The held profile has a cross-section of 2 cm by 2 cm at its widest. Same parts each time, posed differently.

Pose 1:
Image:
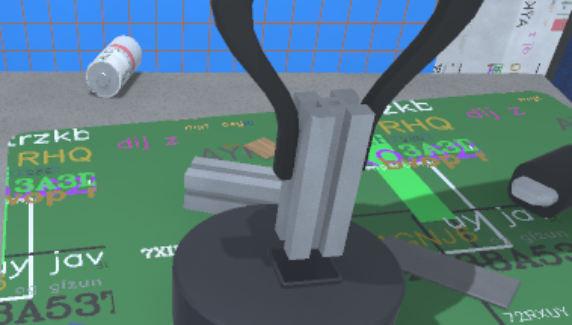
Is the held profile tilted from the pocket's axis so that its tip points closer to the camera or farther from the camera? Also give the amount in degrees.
0.0 deg
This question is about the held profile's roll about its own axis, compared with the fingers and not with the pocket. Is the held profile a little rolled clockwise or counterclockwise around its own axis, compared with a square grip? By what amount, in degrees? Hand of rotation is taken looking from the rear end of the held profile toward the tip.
0.0 deg
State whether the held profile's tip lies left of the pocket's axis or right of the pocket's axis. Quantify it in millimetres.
0.0 mm

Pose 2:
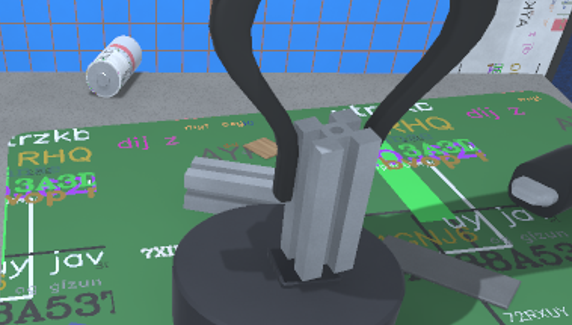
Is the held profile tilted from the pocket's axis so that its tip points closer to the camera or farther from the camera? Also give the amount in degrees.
6.5 deg farther
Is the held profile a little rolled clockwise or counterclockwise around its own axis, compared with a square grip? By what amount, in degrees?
8.9 deg counterclockwise
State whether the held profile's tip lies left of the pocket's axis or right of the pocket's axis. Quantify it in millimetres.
4.0 mm right

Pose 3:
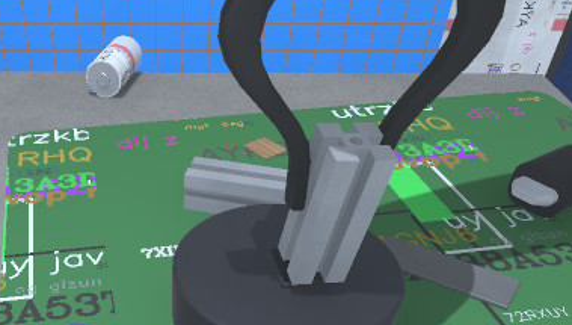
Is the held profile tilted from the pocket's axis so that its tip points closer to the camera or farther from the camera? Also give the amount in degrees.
6.1 deg farther
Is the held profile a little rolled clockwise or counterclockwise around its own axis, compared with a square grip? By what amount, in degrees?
0.5 deg clockwise
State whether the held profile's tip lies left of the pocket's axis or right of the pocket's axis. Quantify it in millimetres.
2.4 mm right

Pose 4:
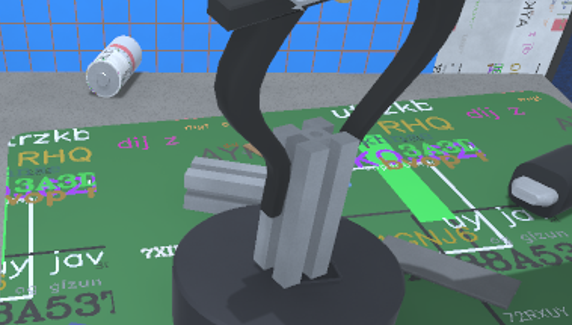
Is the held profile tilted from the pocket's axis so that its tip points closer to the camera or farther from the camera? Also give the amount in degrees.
0.7 deg closer
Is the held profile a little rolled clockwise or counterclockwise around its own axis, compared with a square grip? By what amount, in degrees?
0.4 deg clockwise
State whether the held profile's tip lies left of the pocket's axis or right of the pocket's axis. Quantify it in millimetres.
5.2 mm left

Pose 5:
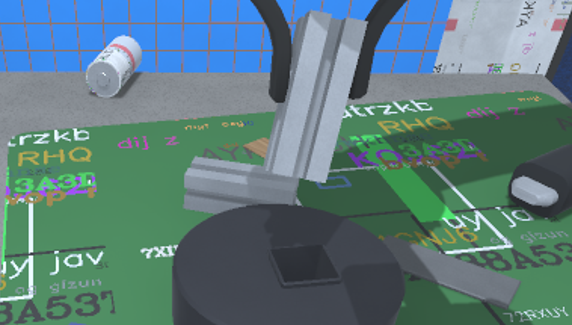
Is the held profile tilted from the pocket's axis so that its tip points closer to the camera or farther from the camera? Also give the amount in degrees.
27.4 deg closer
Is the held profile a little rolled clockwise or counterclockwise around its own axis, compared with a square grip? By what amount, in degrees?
2.2 deg clockwise
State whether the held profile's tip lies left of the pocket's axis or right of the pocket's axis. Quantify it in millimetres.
9.5 mm left
